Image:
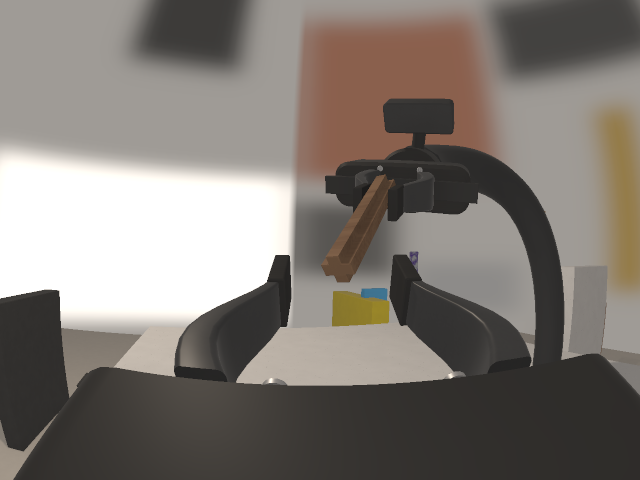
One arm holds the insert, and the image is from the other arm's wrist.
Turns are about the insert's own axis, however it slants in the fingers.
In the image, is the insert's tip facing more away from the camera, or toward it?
toward

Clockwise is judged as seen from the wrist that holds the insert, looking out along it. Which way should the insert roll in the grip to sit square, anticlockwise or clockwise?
anticlockwise

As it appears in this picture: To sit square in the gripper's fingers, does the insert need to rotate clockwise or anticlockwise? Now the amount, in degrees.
clockwise, 13.9 degrees
